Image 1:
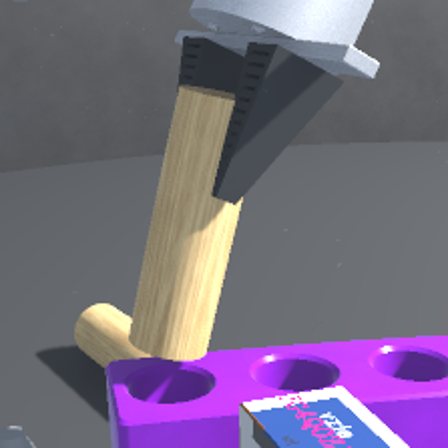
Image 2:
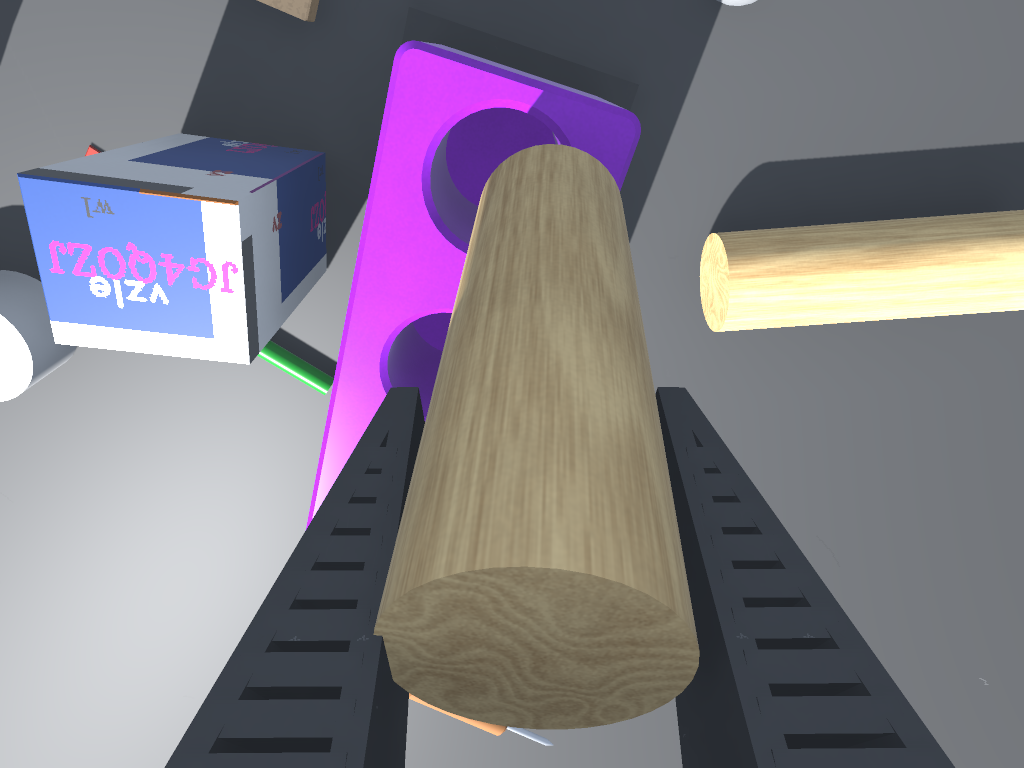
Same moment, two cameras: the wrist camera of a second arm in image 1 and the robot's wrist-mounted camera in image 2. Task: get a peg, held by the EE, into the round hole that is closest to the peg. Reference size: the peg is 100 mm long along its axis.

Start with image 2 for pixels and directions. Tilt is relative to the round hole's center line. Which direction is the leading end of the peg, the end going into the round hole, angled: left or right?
right
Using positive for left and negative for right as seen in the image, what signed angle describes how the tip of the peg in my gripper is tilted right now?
-4°
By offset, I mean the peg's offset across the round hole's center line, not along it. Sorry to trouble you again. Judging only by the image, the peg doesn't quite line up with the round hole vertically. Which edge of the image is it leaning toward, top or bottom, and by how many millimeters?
Bottom, 5 mm
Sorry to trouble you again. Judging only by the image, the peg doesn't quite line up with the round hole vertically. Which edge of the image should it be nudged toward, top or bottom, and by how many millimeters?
Top, 5 mm
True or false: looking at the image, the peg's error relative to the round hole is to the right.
True
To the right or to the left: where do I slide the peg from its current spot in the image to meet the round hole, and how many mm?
To the left, 11 mm
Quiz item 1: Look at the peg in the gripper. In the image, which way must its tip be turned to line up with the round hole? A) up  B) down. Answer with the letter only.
B
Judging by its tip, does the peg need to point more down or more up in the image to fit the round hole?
down
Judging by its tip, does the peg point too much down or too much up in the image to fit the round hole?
up
